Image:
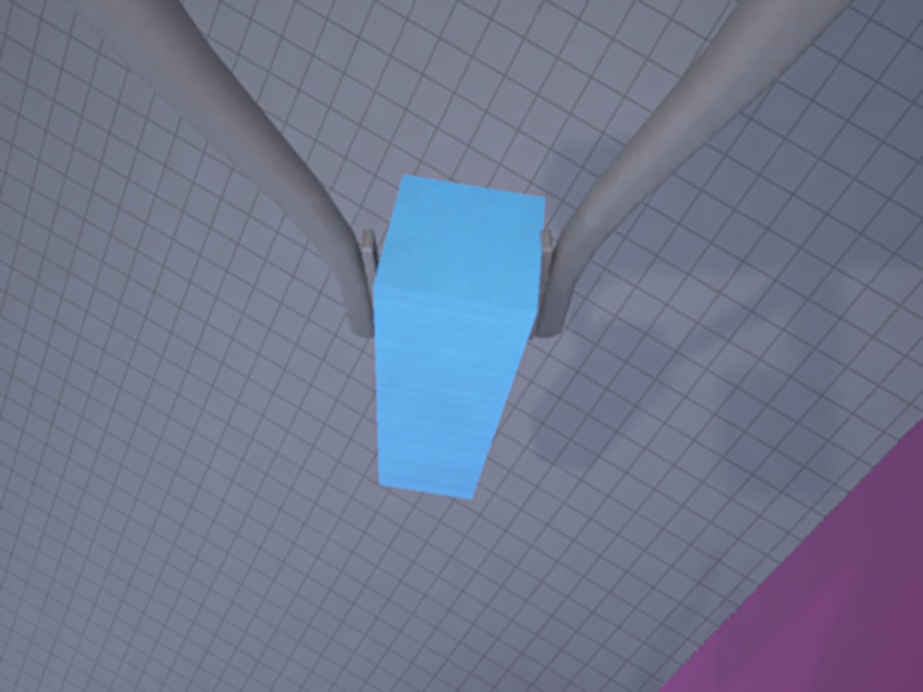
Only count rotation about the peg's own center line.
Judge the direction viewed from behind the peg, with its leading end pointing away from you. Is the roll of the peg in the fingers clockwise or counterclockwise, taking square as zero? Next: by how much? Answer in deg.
Clockwise, 7.7°

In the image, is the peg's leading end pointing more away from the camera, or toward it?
Away
